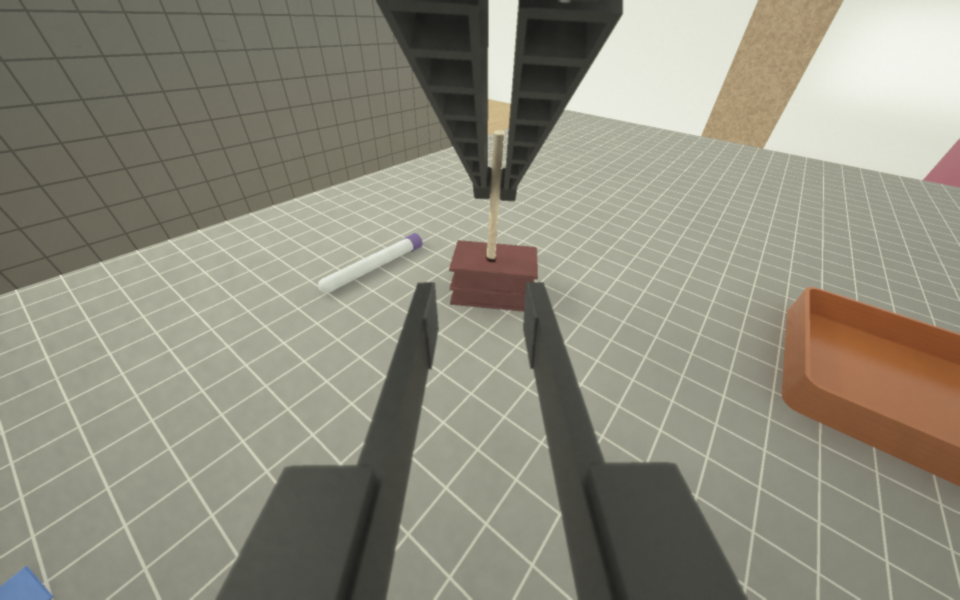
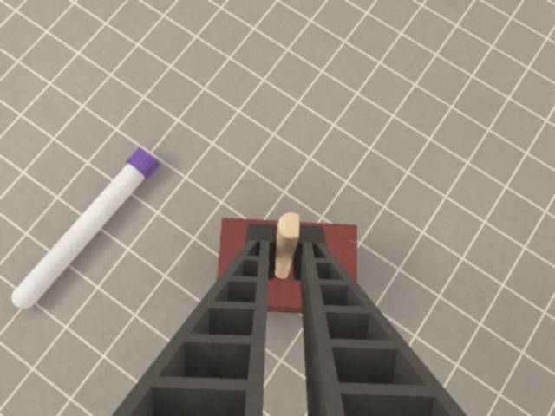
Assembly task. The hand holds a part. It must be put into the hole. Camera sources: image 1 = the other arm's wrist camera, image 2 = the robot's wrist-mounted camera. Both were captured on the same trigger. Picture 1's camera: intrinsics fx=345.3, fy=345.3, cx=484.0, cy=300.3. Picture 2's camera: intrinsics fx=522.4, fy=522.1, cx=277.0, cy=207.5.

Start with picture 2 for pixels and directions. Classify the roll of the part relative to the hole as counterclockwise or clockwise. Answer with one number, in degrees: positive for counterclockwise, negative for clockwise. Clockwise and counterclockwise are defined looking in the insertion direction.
1.0
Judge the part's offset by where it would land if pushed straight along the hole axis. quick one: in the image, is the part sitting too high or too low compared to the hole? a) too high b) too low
b
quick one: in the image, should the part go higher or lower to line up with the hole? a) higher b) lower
a
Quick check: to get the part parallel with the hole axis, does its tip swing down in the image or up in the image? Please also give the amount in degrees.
0.0°
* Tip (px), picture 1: (492,256)
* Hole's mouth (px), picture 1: (492,258)
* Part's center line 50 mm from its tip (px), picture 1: (496,188)
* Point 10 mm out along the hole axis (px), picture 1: (492,247)
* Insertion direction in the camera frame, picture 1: [-0.04, 0.76, 0.65]
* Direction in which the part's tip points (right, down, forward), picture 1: [-0.04, 0.76, 0.65]
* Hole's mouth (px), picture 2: (282,269)
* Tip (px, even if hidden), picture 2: (282,270)
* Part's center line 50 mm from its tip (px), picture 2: (287,247)
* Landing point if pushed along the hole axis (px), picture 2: (282,271)
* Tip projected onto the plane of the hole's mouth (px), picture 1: (491,259)
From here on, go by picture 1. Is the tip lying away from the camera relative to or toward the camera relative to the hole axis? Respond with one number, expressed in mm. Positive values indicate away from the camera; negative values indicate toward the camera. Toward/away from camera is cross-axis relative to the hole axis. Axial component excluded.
-0.7
